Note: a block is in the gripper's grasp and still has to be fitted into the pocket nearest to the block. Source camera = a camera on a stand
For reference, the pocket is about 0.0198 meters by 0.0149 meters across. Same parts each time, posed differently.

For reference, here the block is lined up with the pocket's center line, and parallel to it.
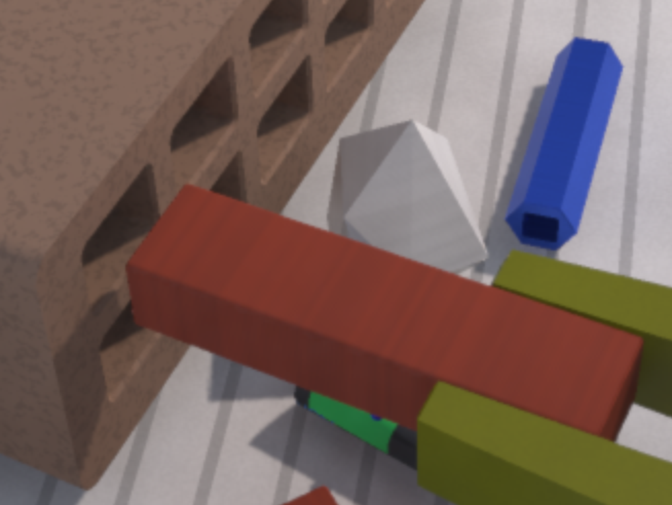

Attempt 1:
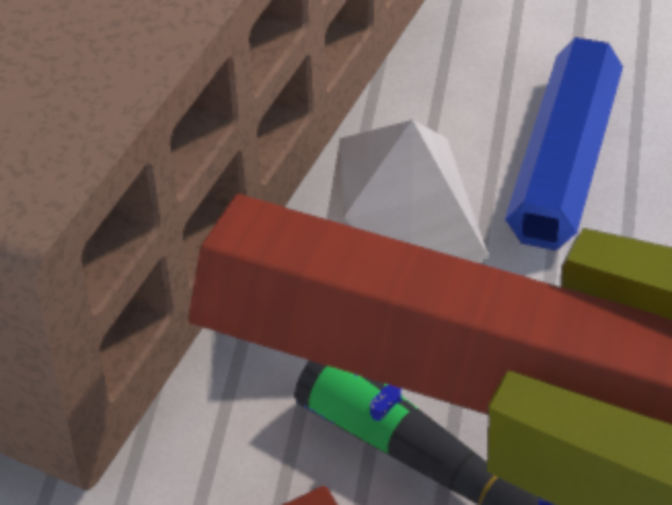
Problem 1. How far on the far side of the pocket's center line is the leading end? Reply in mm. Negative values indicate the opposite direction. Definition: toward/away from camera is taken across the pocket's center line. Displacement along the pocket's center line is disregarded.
+3.3

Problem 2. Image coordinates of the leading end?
(212, 256)

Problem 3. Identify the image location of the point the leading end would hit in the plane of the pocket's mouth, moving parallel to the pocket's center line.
(135, 229)

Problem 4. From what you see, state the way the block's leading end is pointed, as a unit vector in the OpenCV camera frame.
[-0.94, -0.27, 0.22]

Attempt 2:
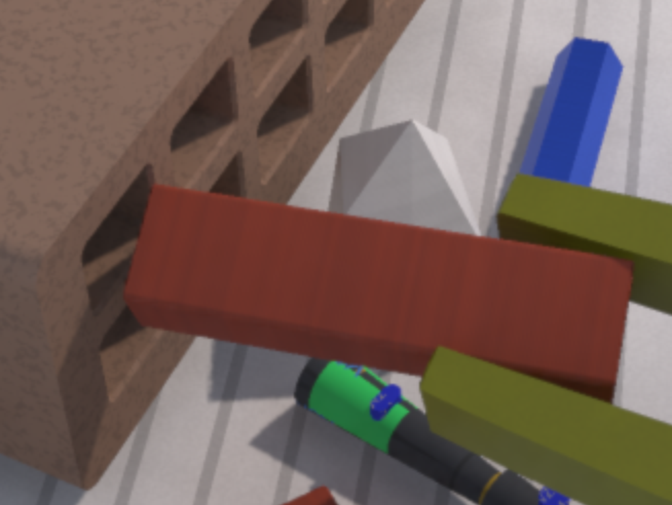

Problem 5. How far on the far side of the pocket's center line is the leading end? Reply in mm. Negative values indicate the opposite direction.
+1.5

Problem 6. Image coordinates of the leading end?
(146, 255)

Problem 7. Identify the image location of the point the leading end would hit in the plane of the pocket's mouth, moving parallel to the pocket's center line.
(124, 247)

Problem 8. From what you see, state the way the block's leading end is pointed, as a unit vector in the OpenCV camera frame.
[-0.95, -0.15, 0.27]

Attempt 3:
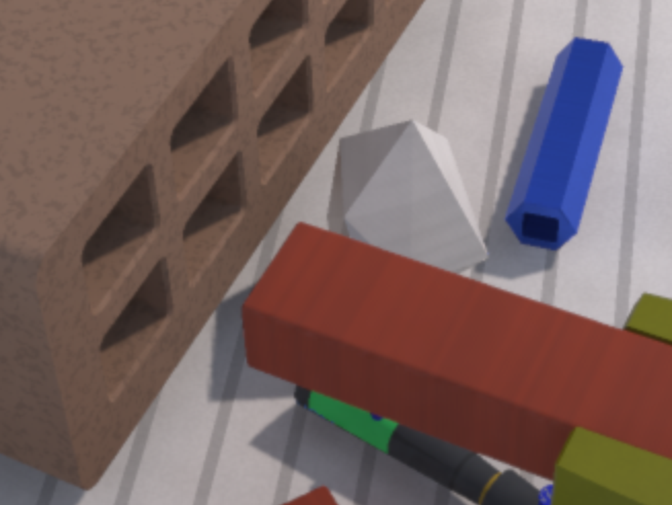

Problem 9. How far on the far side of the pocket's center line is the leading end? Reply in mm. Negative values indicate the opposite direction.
+0.2

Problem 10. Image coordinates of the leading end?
(272, 293)

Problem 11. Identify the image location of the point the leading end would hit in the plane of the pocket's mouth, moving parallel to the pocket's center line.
(123, 239)

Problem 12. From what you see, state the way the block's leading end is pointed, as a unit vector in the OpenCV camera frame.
[-0.87, -0.29, 0.40]
